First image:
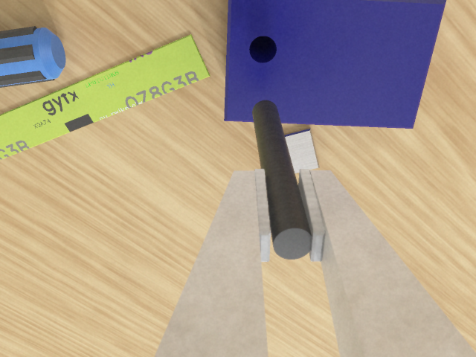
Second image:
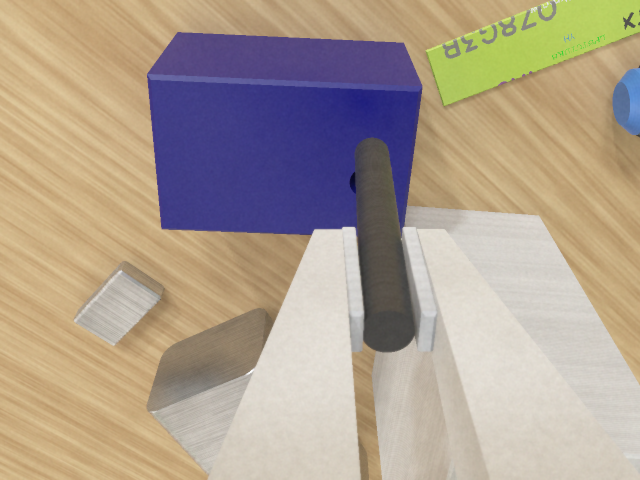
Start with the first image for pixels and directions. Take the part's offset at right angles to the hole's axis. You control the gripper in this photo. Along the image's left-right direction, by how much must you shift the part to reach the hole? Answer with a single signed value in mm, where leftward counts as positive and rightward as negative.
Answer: -2 mm

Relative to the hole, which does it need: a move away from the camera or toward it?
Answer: toward

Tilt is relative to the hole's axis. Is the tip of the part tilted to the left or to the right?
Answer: The tip is tilted to the left.
